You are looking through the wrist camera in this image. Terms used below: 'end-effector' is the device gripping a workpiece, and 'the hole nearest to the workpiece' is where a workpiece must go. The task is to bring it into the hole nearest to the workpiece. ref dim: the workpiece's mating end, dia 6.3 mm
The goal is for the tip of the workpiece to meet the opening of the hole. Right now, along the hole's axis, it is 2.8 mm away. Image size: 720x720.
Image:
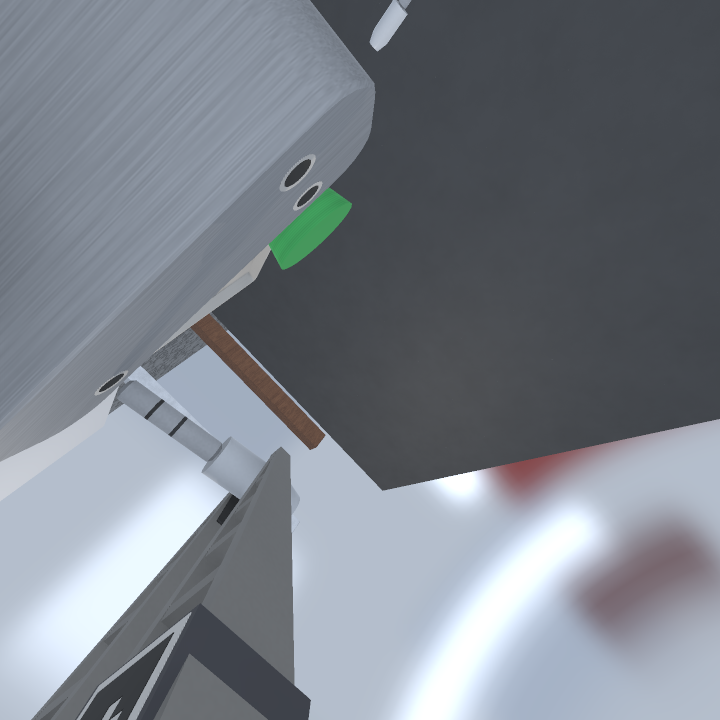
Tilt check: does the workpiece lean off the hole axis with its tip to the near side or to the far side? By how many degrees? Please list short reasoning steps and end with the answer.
If it were straight, the workpiece would be seen about 79° from end-on
It's seen about 82° from end-on
Its back end leans 82 - 79 = 3° to the far side, so its tip points to the near side
Answer: near side, 3°

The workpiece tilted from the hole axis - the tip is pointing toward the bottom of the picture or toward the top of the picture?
down

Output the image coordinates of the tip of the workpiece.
x=123, y=387

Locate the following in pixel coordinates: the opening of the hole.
x=111, y=382

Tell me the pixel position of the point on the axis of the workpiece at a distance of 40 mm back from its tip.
x=244, y=474

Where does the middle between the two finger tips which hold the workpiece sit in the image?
x=261, y=471

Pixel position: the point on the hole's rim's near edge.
x=109, y=380

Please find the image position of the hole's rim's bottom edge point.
x=99, y=391

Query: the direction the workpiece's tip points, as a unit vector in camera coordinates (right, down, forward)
[-0.72, -0.65, -0.25]

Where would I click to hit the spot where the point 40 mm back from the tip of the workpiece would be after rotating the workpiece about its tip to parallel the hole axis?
x=232, y=490

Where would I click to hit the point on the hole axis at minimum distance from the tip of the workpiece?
x=119, y=390

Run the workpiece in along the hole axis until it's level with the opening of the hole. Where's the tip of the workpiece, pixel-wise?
x=115, y=379
